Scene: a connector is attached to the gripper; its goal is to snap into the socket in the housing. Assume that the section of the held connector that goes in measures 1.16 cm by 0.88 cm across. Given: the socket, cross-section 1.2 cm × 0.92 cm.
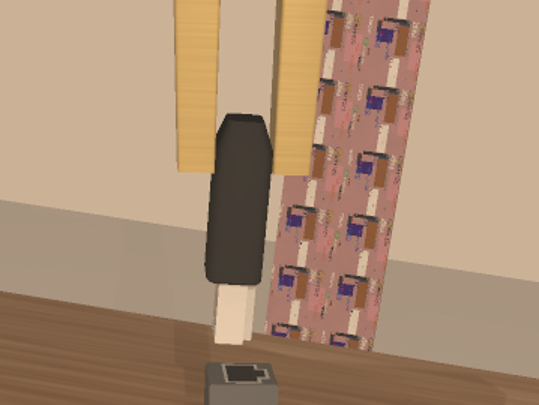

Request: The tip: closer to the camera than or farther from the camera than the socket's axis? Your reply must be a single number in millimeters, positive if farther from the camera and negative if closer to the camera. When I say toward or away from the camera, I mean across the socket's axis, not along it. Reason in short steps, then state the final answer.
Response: Tip at (227, 336), socket at (241, 373)
Gap along the axis ≈ 9.2 mm
Pushed straight in, it lands at (225, 373)
Its miss has a component of 0.4 px closer to the camera
Scale that way ≈ 1.36 px/mm
Offset = 0.4 / 1.36 = 0.3 mm
Final answer: -0.3
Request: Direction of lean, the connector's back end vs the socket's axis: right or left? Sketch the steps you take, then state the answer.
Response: Tip at (227, 336)
50 mm back along its center line: (245, 121)
If it were straight, that would be at (235, 120)
The difference has a component of 9.3 px right
At about 4.52 px/mm, that's 9.3 / 4.52 = 2.1 mm
Its back end leans asin(2.1 / 50) = 2° that way, so its tip points left
Final answer: right
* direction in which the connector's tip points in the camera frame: [-0.08, 0.90, 0.43]
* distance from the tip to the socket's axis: 3.8 mm
